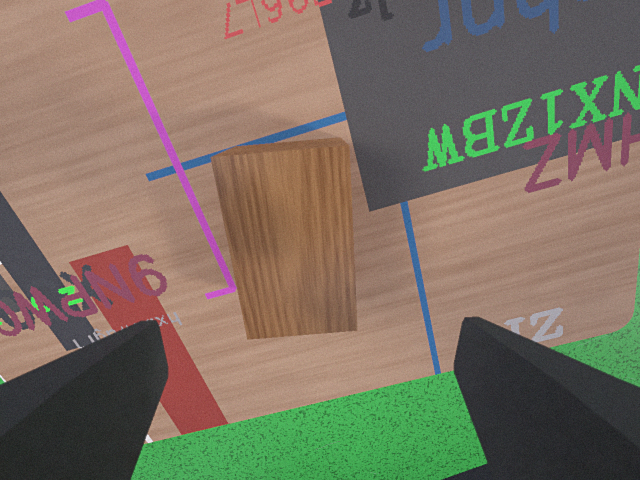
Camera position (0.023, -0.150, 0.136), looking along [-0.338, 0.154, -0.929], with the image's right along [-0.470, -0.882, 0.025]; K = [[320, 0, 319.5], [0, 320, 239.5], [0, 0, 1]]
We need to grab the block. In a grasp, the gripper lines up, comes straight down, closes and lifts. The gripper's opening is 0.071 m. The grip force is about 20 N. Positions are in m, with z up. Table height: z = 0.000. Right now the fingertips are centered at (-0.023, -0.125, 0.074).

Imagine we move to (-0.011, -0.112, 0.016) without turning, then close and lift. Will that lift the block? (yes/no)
yes

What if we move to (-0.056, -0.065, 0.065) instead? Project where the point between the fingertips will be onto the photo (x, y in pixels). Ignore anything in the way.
(199, 470)

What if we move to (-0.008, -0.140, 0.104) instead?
(361, 372)
